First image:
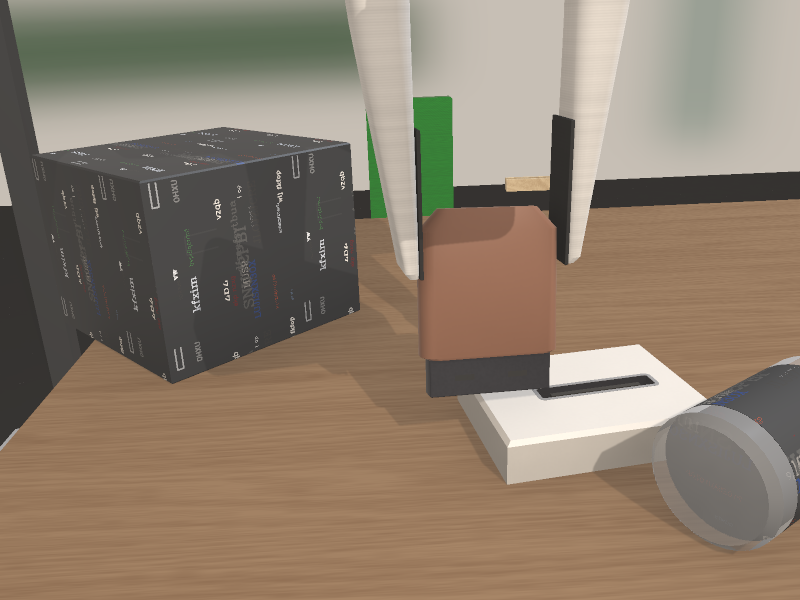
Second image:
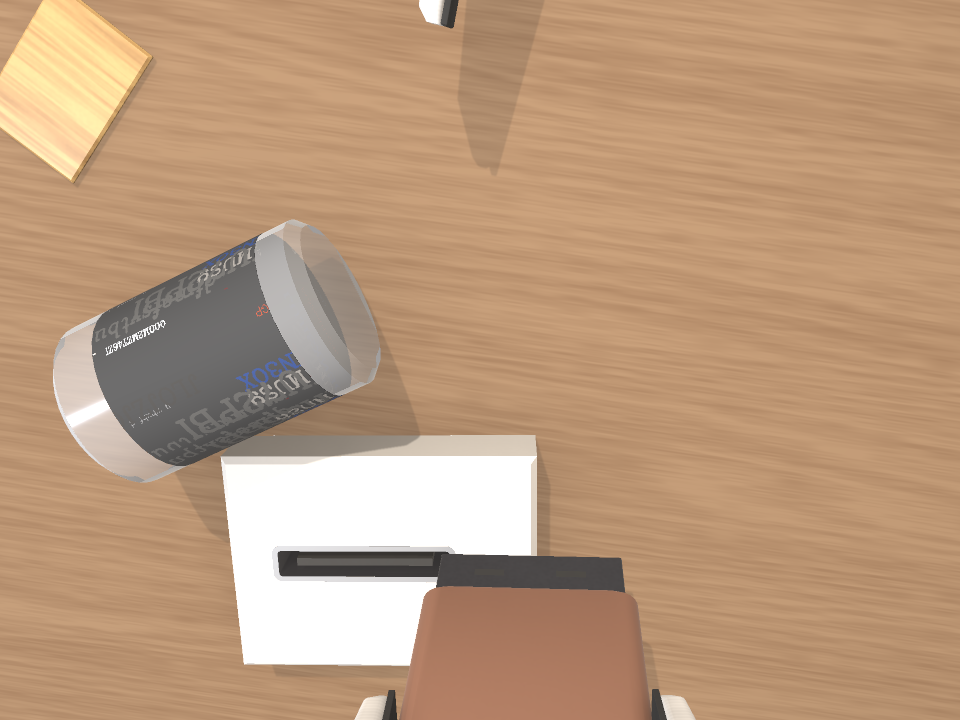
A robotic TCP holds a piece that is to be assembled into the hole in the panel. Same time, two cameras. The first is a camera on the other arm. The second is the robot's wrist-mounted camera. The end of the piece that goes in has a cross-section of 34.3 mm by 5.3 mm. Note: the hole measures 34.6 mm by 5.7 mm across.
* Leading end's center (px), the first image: [488, 390]
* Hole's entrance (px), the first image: [595, 386]
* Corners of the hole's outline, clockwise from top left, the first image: [535, 389], [646, 375], [655, 383], [542, 398]
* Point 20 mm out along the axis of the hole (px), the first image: [600, 322]
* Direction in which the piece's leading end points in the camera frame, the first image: [0.02, 0.99, 0.15]
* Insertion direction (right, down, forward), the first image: [0.04, 0.93, 0.36]
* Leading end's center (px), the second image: [530, 565]
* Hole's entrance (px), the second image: [363, 564]
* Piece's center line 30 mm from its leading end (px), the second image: [525, 697]
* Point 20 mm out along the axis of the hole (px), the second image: [343, 623]
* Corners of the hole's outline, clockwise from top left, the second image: [277, 551], [449, 551], [450, 577], [279, 576]
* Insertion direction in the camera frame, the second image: [0.04, -0.26, 0.96]
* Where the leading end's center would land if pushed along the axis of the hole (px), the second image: [530, 553]
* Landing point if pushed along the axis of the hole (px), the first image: [488, 405]
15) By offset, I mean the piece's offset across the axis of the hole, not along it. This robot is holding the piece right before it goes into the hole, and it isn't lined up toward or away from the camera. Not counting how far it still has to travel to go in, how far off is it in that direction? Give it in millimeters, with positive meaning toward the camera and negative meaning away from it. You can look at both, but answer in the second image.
+8 mm
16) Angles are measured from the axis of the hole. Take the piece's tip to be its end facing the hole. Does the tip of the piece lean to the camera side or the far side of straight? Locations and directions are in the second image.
It leans to the camera side, by 12°.
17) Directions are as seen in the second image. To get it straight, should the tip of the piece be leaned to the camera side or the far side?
Lean it 12° to the far side.
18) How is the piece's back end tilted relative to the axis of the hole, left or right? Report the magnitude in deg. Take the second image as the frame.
Left, 1 deg
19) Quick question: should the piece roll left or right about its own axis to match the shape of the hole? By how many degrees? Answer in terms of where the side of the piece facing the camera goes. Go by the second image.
Right, 1 deg
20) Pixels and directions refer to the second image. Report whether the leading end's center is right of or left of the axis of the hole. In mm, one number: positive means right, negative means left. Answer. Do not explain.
32
